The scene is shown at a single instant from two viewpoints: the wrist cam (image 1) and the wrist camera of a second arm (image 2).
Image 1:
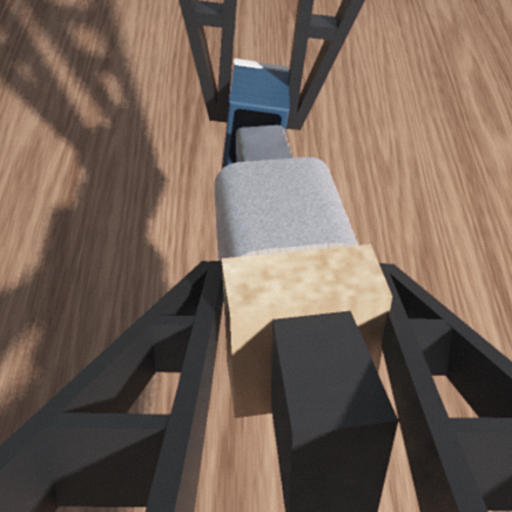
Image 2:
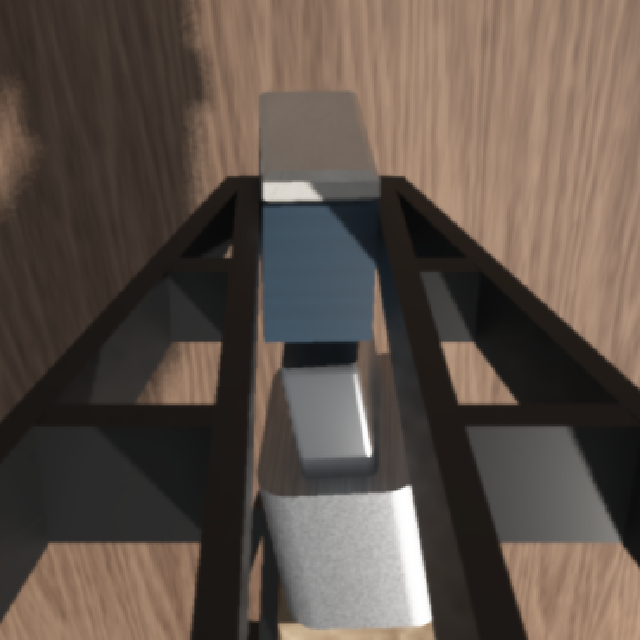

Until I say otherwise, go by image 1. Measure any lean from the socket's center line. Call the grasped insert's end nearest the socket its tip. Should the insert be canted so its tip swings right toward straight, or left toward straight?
Right
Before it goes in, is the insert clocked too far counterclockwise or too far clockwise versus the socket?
counterclockwise
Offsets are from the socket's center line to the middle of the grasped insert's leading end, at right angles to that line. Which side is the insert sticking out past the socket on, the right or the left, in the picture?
right
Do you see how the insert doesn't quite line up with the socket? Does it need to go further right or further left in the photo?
It needs to go further left.
